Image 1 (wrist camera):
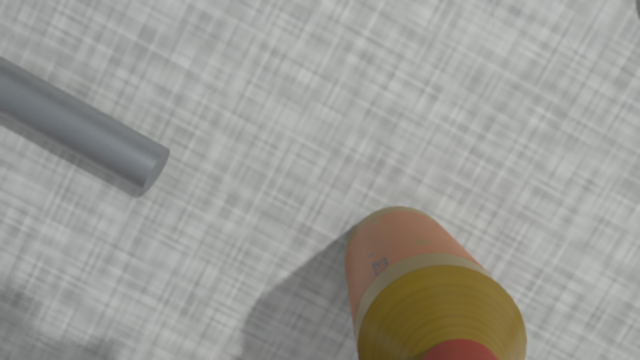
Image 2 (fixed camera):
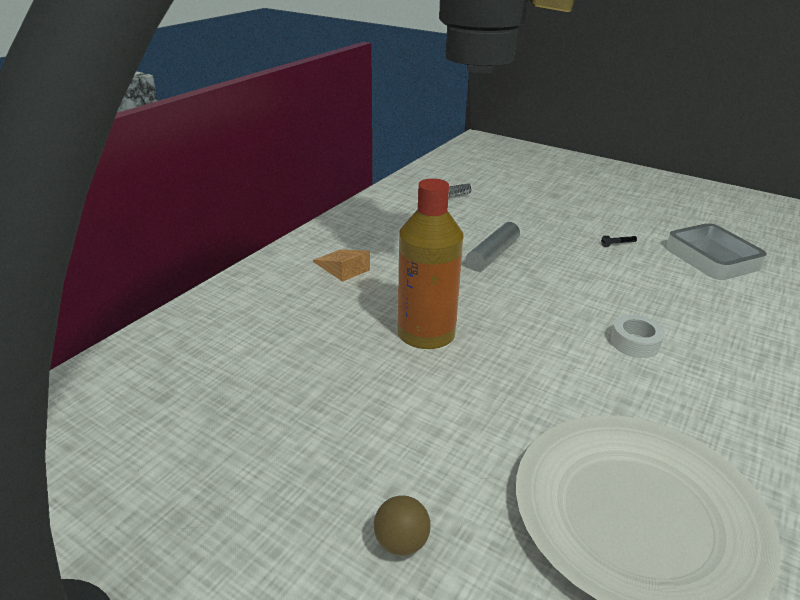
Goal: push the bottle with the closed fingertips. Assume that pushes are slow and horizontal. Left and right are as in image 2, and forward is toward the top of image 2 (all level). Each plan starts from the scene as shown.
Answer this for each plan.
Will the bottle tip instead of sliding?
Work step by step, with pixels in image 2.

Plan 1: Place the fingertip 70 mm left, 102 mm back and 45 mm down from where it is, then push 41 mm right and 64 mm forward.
Center of mass: [429, 275]
Path: [397, 218] to [441, 188]
The push is 156 mm up, and the edge of the base is 30 mm past the center of mass.
Tipping takes table friction over about 0.2, and most tables have more.
Answer: Yes.

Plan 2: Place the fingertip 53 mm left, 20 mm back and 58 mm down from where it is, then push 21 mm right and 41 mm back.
Center of mass: [429, 275]
Path: [415, 193] to [439, 212]
The push is 143 mm up, and the edge of the base is 30 mm past the center of mass.
Tipping takes table friction over about 0.2, and most tables have more.
Answer: Yes.
